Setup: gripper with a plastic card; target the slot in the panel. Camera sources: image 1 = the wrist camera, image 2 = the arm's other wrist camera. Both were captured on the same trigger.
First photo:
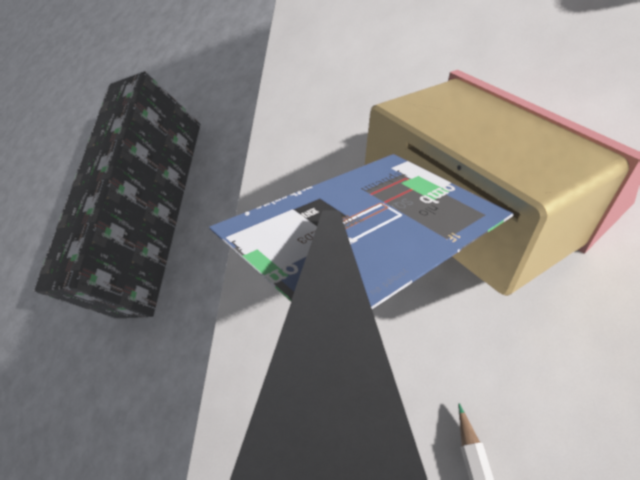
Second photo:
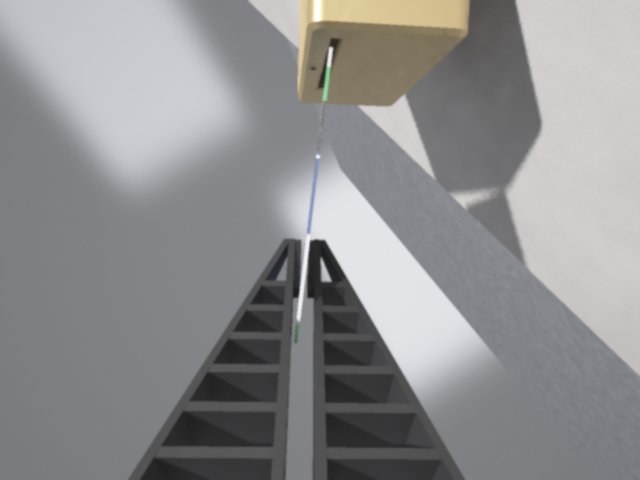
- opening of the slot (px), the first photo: (456, 178)
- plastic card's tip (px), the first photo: (447, 182)
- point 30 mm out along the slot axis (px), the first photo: (398, 205)
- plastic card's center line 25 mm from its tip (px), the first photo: (405, 203)
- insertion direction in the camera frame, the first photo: [0.82, -0.38, 0.43]
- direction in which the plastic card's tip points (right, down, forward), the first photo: [0.74, -0.36, 0.56]
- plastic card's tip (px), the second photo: (326, 83)
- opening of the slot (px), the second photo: (326, 68)
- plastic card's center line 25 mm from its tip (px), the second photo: (317, 153)
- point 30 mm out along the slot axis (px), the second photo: (324, 155)
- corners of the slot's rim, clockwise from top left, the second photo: (331, 38), (340, 39), (323, 89), (317, 89)
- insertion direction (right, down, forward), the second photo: [0.03, -1.00, -0.07]
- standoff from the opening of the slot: 5.0 mm
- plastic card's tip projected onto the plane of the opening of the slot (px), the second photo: (326, 68)
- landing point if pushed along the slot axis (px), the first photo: (456, 178)

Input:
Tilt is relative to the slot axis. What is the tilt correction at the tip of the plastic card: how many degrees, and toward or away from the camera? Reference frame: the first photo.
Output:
9° toward the camera

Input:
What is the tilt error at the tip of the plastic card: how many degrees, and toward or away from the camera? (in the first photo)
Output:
9° away from the camera

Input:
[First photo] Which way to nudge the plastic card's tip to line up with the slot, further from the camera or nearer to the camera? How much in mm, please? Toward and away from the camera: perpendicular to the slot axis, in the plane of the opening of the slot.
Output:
0.2 mm further

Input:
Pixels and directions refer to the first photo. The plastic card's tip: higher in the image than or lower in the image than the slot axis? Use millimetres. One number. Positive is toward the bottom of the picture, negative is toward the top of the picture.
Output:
0.0

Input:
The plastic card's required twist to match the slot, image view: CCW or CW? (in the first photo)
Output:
CW

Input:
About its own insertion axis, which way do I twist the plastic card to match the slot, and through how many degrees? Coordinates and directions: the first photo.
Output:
Clockwise, through 3 degrees.
